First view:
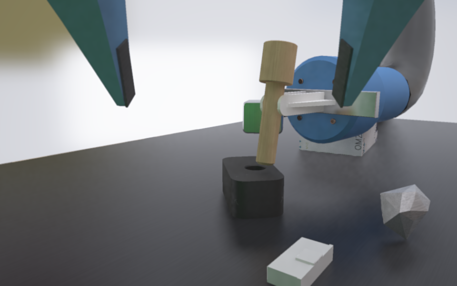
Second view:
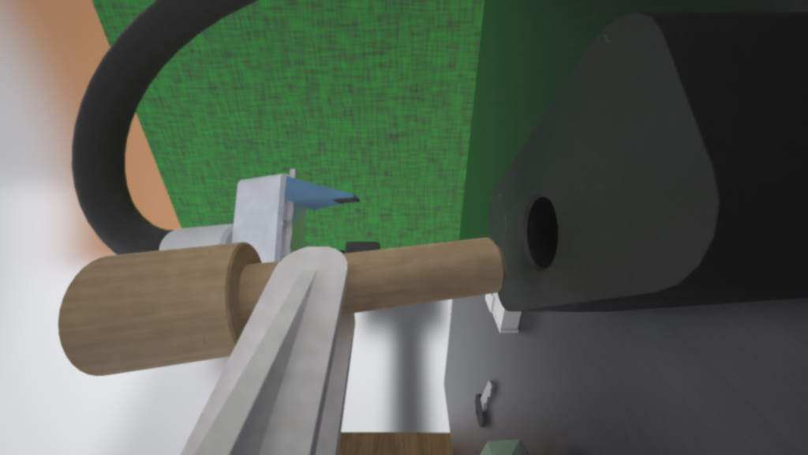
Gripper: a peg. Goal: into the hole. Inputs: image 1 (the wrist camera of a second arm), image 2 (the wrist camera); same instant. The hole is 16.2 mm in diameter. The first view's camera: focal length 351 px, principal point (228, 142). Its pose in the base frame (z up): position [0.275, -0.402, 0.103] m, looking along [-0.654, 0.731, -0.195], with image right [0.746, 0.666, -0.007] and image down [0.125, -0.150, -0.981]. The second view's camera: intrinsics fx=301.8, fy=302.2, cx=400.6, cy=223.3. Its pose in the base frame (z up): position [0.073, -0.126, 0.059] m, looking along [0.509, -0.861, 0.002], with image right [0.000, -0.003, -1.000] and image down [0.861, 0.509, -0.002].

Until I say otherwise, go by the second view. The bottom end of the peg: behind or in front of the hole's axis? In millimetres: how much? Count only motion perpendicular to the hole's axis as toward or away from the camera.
12.1 mm behind
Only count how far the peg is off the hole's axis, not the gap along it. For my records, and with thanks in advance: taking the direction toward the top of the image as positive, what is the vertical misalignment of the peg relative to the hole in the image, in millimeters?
-7.8 mm
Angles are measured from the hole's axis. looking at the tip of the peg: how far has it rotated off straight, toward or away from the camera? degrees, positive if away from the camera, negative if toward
+8°
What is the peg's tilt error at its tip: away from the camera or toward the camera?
The tip is off by 8° away from the camera.
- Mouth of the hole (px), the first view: (255, 167)
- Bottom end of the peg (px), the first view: (265, 164)
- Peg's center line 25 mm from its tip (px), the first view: (269, 131)
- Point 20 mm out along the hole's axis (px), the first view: (255, 142)
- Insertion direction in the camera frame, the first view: [0.01, 0.98, 0.20]
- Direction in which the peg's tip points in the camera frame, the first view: [-0.12, 0.99, 0.07]
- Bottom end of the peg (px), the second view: (496, 264)
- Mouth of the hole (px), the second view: (538, 232)
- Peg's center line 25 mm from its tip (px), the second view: (404, 275)
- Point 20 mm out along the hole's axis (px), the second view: (450, 232)
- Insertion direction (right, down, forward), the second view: [1.00, 0.00, 0.00]
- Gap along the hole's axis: 5.8 mm
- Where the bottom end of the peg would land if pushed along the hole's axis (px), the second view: (518, 264)
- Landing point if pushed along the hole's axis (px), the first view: (264, 171)
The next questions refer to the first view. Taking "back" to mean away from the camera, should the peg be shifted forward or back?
back
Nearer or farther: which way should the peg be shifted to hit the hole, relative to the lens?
Farther
